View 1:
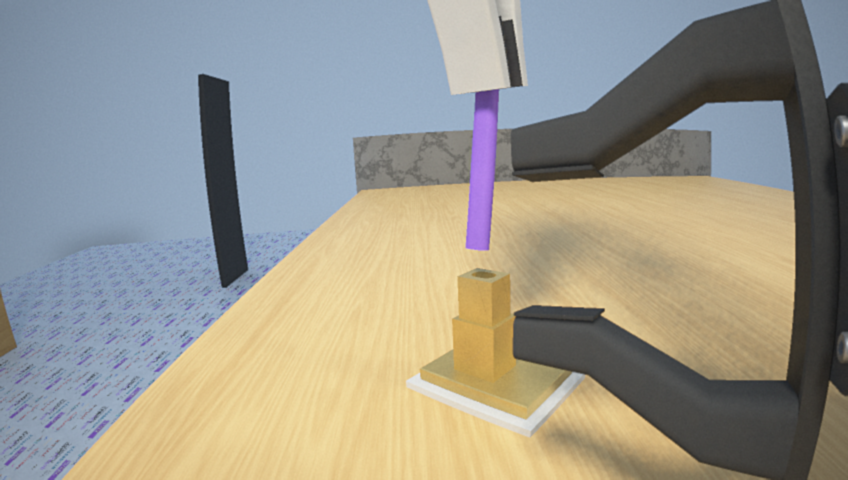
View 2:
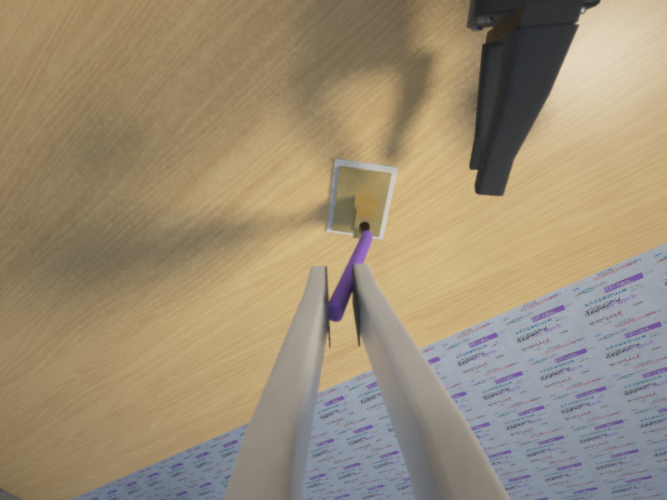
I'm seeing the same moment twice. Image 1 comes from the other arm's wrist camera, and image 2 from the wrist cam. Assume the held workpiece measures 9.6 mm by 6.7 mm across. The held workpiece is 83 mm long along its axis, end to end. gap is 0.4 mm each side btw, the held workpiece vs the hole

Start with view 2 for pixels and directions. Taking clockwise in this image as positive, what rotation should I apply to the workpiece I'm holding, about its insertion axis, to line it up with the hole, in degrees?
+8.8°

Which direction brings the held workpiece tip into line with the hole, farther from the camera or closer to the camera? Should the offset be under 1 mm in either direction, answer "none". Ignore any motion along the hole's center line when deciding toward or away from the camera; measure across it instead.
closer

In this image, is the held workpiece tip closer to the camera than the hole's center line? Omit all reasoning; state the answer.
no

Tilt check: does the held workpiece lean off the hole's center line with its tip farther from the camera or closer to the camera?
farther

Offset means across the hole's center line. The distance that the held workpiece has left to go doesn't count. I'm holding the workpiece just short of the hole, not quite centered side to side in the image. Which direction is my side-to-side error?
Rightward.

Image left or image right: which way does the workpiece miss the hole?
Image right
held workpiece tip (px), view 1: (477, 249)
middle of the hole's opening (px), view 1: (483, 274)
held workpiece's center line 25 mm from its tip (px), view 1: (481, 184)
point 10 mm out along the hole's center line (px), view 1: (483, 250)
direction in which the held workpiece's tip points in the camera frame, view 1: [-0.06, 0.99, 0.10]
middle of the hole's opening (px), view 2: (364, 228)
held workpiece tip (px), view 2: (367, 237)
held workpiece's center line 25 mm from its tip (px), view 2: (360, 253)
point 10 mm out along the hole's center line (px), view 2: (364, 234)
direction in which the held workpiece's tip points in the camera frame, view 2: [0.26, -0.41, 0.88]
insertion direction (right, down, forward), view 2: [0.09, -0.45, 0.89]
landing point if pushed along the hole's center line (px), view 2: (366, 230)
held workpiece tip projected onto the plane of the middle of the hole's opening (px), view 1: (478, 275)

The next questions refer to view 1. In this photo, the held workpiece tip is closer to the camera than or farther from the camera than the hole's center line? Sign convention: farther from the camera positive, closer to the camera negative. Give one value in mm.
-1

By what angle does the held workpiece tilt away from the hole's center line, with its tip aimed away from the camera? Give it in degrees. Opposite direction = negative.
-7.7

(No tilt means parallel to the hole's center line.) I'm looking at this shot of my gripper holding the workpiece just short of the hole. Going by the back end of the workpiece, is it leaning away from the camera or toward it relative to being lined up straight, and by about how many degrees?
Away from the camera, 7.7°
